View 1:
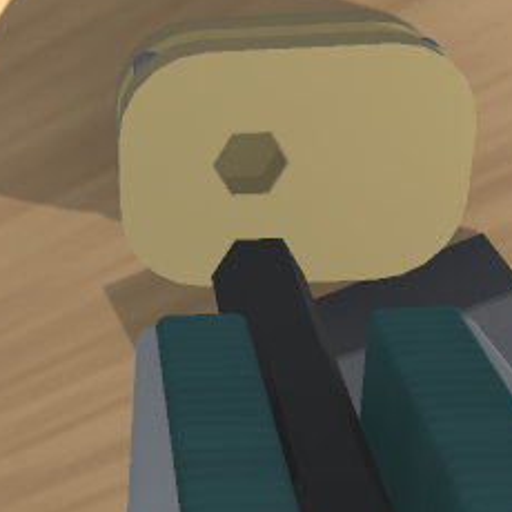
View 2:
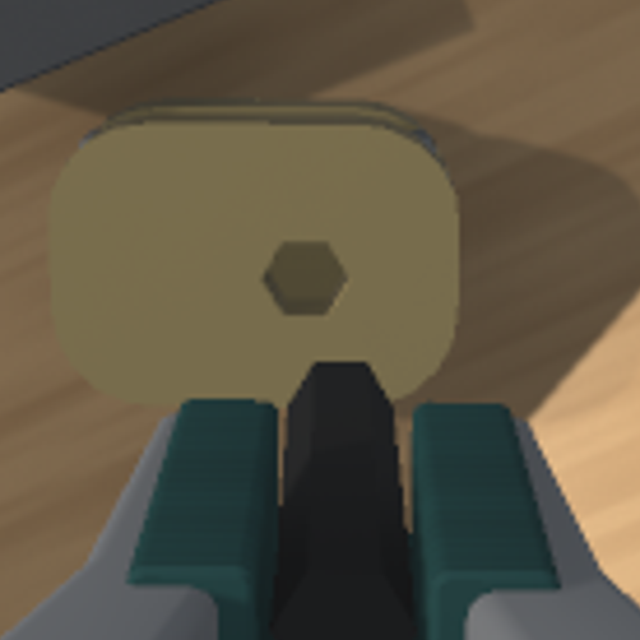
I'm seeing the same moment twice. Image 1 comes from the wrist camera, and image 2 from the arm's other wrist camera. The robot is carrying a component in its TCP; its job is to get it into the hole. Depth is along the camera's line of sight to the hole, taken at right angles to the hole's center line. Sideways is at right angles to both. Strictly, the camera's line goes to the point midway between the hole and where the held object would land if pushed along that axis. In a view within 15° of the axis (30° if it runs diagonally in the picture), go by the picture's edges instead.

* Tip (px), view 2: (340, 405)
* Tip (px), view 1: (257, 275)
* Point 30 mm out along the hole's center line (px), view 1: (281, 244)
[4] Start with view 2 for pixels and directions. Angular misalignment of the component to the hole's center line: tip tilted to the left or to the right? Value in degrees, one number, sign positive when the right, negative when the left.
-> -1
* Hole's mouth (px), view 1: (250, 164)
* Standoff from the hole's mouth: 42.8 mm
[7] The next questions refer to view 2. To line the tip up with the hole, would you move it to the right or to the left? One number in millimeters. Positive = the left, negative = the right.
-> 5.2
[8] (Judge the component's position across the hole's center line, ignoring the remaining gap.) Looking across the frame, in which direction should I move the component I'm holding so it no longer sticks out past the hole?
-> To the left.
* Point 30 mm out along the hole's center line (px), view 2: (297, 350)
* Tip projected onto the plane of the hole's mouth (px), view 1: (218, 155)
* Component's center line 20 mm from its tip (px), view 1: (281, 356)
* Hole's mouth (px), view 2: (305, 279)
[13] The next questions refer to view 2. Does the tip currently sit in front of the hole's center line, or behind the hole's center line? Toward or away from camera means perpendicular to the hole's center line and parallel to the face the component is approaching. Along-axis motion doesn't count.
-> Behind
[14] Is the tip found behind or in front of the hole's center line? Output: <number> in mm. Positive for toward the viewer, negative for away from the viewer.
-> -1.6
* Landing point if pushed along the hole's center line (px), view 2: (342, 293)
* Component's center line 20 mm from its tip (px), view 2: (341, 481)
